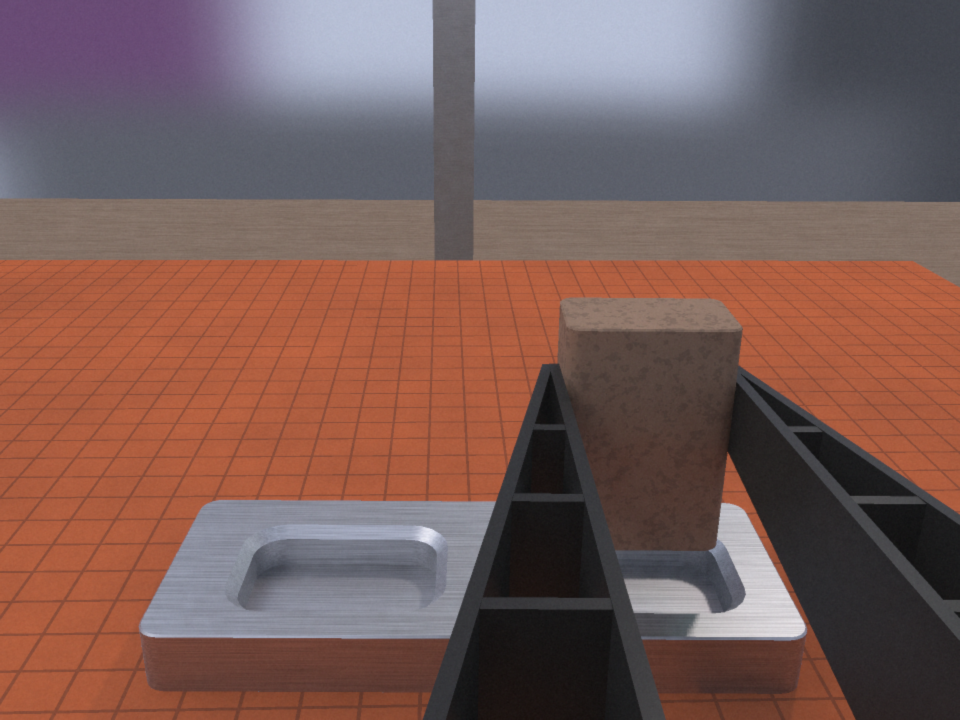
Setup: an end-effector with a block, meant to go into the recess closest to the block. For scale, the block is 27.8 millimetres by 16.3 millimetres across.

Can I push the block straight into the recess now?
Yes. It's lined up and straight, so guide it straight in.
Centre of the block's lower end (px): [630, 525]
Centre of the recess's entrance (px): [629, 566]
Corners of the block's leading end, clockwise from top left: [549, 502], [697, 502], [719, 551], [557, 551]
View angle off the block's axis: 58.6 deg
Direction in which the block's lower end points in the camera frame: [-0.01, 0.93, 0.37]
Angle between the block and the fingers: 89.8 deg
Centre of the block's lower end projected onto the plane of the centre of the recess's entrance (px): [627, 562]
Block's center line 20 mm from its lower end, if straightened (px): [639, 425]
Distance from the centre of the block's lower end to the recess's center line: 1 mm
